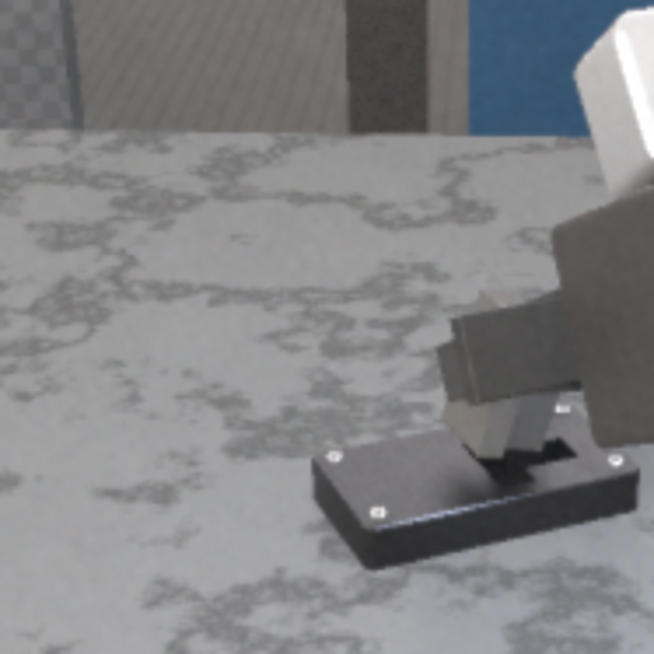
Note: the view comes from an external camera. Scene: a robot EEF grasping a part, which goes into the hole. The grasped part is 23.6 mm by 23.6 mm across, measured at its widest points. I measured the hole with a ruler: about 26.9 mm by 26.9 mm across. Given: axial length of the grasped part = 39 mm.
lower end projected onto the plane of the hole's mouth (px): [495, 463]
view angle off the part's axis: 71°
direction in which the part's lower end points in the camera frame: [-0.29, 0.89, 0.36]
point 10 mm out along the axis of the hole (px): [526, 423]
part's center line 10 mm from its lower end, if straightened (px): [496, 410]

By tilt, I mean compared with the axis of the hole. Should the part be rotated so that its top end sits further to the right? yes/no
no

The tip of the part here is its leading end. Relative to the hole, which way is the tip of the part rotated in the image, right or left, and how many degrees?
Left, 16 degrees
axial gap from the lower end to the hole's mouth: 6 mm
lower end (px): [495, 443]

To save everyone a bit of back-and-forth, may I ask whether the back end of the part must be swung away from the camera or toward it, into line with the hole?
Toward

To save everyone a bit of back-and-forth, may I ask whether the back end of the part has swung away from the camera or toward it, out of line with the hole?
Away
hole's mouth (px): [525, 456]

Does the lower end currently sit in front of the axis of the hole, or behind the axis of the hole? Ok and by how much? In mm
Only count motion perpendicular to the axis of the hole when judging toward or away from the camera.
in front, 4 mm
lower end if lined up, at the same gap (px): [526, 436]
